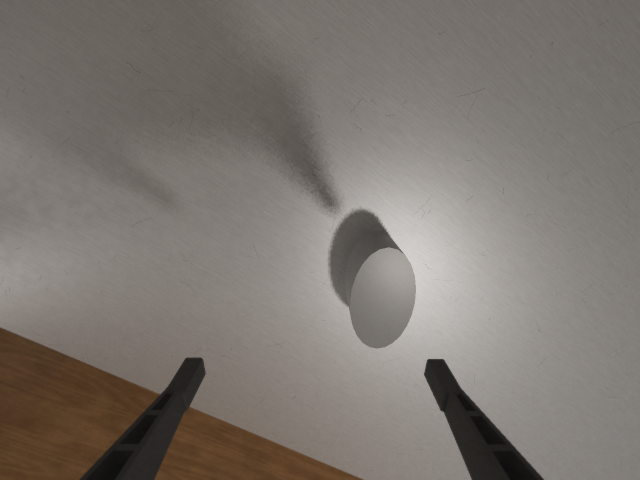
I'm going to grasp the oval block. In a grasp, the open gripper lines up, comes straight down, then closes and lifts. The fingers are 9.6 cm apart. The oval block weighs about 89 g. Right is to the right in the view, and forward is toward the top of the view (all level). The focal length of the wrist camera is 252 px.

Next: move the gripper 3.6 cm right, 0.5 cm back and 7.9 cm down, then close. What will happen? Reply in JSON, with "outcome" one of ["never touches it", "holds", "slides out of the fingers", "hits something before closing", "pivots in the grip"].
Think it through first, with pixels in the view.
Open fingertips: (300, 282) and (429, 284)
Their height above the table: 2.0 cm
Way in: clear.
The fingers overlap it by 1.4 cm from their tips.
Width at the pads: 4.4 cm
Once gripped, the pads press on it about 5° from head-on.
Weight: about 89 g
Center of mass: (377, 289), 0.6 cm horizontally from the middle of where it's gripped
The pads can hold that.
Answer: {"outcome": "holds"}

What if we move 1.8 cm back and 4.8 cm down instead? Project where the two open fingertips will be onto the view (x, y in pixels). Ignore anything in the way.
(241, 325) and (390, 326)

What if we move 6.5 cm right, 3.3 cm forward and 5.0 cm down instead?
(345, 250) and (510, 251)
